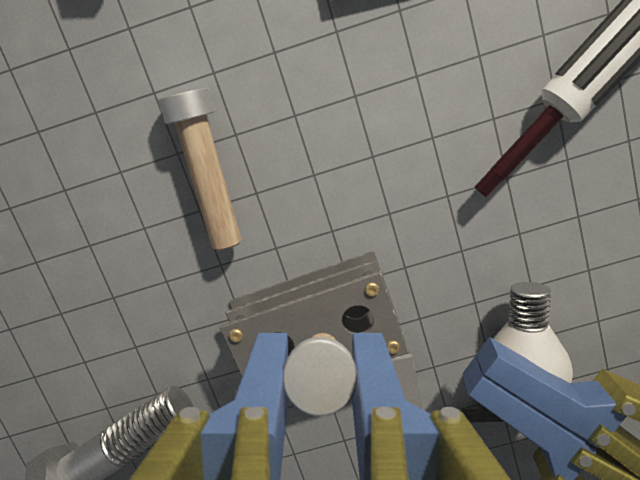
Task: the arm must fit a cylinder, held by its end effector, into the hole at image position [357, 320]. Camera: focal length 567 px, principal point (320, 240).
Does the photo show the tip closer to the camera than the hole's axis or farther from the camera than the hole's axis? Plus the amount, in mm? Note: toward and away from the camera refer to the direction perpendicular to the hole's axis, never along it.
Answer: farther, 4 mm
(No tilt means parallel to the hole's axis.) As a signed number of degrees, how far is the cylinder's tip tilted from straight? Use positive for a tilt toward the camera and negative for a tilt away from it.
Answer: -21°
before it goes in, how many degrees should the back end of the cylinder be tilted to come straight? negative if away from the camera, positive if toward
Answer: -21°
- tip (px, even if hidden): (322, 349)
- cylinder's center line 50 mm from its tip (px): (320, 369)
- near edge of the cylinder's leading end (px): (321, 335)
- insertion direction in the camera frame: [0.00, -0.29, 0.96]
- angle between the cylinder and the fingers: 21°
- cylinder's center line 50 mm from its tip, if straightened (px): (323, 426)
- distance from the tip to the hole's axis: 16 mm
